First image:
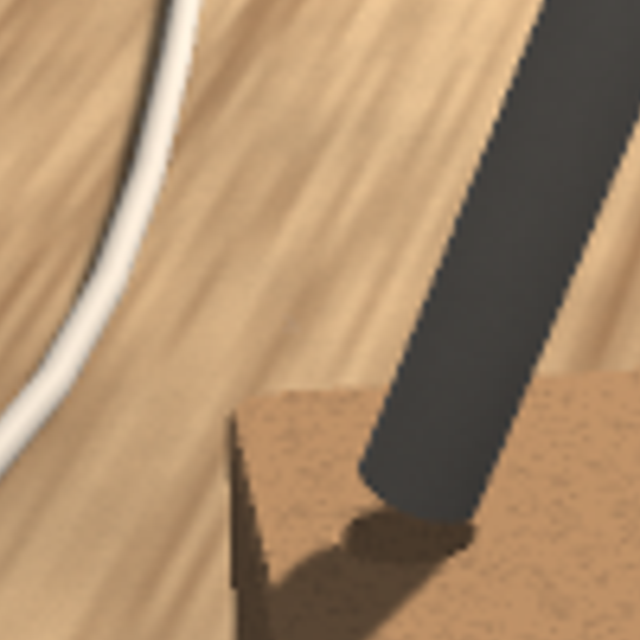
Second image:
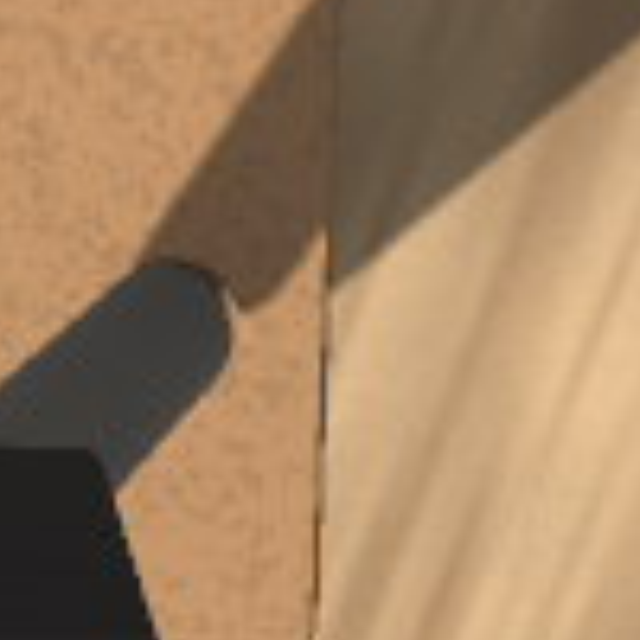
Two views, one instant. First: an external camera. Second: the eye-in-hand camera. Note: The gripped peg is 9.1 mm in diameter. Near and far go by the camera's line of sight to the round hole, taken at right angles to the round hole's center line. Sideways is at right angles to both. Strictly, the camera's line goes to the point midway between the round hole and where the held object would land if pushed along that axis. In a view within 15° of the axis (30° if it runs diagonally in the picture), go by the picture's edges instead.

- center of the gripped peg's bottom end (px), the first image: (418, 488)
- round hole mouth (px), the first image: (404, 532)
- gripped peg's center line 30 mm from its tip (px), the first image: (566, 120)
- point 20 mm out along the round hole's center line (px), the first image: (402, 277)
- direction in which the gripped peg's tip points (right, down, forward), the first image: [-0.31, 0.81, 0.49]
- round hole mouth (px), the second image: (168, 330)
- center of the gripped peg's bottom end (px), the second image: (163, 333)
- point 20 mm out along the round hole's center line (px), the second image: (210, 426)
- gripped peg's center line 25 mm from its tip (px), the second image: (70, 426)
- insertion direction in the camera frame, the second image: [-0.01, -0.25, 0.97]
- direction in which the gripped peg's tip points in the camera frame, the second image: [0.33, -0.18, 0.93]
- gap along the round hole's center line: 4.0 mm
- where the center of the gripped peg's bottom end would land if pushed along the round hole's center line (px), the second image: (156, 316)
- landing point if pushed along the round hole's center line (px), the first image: (418, 537)

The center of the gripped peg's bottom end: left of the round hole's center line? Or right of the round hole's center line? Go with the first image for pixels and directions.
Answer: right

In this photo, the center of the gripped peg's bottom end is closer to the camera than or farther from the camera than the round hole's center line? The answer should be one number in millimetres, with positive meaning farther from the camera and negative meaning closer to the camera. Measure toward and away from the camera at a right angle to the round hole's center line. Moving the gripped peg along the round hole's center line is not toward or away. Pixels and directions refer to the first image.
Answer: -0.9

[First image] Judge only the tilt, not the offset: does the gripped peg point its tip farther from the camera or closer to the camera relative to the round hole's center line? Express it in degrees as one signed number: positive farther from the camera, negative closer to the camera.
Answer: +1

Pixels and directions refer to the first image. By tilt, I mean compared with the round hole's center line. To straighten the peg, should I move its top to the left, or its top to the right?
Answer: Top to the left

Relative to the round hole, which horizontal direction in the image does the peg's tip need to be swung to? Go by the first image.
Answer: Right

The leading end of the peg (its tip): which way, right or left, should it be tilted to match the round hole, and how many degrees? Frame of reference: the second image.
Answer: Left, 16°

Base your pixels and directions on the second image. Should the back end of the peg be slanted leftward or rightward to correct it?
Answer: It should be slanted rightward.
